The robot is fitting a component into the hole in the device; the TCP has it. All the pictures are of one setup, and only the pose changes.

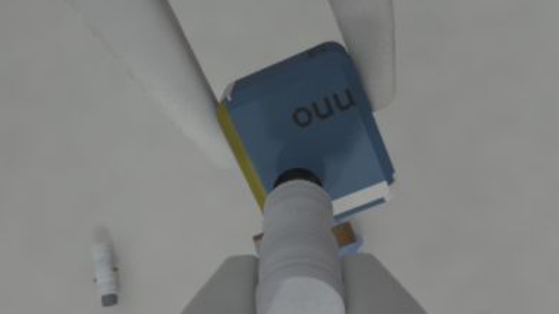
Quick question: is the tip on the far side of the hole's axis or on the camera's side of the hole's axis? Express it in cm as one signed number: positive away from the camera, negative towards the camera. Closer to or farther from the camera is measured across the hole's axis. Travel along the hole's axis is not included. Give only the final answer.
0.0

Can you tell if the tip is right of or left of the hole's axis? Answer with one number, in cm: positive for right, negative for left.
0.0
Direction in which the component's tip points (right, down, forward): [0.02, -0.38, 0.92]
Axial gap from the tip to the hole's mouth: 0.5 cm

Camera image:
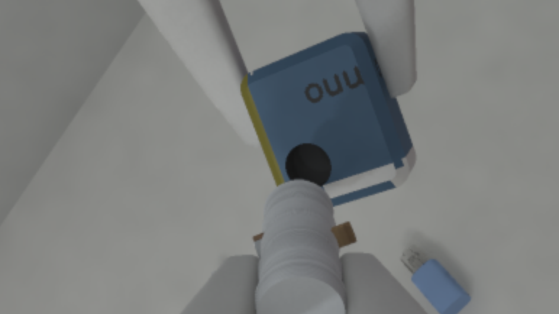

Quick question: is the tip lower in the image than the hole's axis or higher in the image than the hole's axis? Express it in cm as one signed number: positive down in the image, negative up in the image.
0.4

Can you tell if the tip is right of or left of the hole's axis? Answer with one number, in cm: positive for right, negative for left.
0.1
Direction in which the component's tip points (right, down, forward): [0.02, -0.38, 0.92]
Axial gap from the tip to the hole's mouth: 1.1 cm

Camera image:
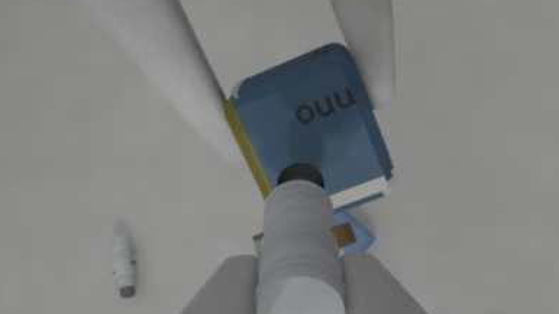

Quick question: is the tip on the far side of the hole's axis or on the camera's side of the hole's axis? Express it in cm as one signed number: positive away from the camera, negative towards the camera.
-0.1

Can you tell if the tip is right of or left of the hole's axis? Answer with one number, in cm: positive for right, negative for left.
0.0
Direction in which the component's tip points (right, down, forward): [0.02, -0.38, 0.92]
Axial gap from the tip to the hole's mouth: 1.2 cm
